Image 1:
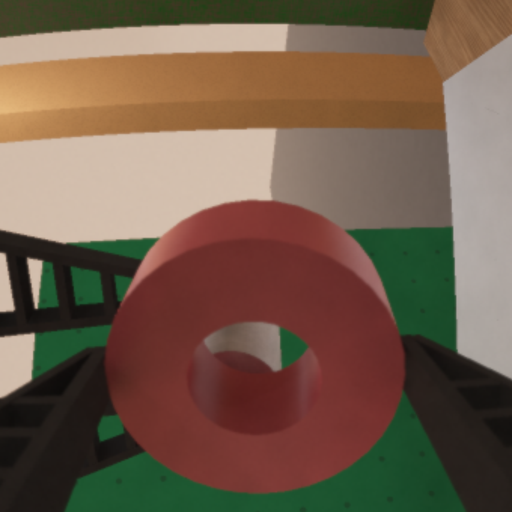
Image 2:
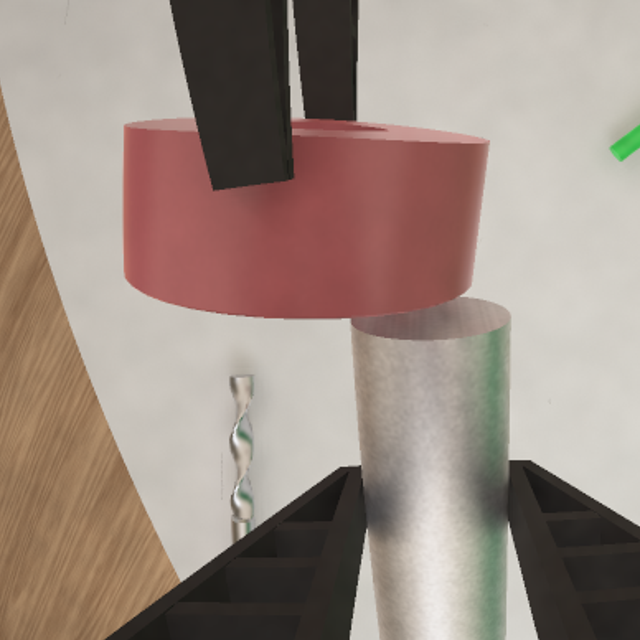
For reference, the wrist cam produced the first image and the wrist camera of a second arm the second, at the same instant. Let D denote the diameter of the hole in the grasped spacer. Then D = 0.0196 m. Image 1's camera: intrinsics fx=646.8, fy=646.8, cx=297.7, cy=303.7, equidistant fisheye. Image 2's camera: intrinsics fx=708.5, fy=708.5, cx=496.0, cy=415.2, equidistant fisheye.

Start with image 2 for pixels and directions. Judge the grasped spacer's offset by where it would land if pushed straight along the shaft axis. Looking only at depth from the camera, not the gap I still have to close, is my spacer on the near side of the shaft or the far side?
It's on the far side.

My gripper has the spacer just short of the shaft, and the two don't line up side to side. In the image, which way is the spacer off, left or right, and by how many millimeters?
Left, 15.8 mm

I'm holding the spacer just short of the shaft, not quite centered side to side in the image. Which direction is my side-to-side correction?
Rightward.

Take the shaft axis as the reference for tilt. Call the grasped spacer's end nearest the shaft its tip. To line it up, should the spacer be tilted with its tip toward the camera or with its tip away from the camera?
Tilt it 2° with its tip toward the camera.

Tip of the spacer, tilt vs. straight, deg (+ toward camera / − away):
-2°

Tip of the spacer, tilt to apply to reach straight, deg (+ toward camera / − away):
2°

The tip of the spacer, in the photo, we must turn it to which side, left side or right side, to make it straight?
right

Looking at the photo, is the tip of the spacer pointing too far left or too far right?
It's pointing too far left.

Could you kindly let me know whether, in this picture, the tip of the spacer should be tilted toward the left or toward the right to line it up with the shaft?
The tip should be tilted toward the right.
